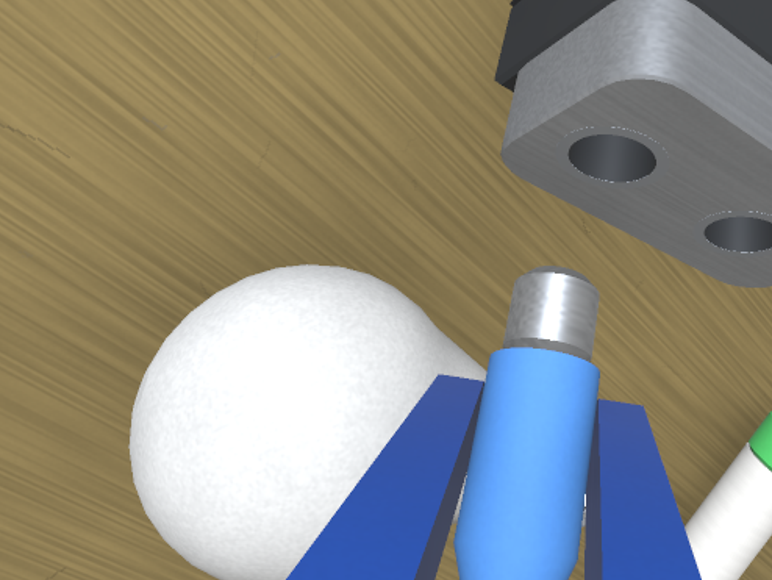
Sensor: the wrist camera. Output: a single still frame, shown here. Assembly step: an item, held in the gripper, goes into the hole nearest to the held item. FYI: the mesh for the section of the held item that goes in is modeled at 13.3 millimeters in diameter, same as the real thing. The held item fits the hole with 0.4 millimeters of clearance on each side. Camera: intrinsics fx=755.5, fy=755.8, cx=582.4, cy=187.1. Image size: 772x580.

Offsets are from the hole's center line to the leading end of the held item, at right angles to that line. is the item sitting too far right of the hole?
no
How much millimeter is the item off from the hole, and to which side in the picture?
6 mm to the left
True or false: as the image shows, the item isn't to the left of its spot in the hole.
False
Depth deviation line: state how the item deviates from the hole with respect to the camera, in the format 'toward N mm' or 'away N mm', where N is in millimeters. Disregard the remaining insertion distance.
away 8 mm
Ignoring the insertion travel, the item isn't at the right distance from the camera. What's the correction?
Bring it closer to the camera.
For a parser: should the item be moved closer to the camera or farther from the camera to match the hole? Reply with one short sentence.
It should be moved closer to the camera.
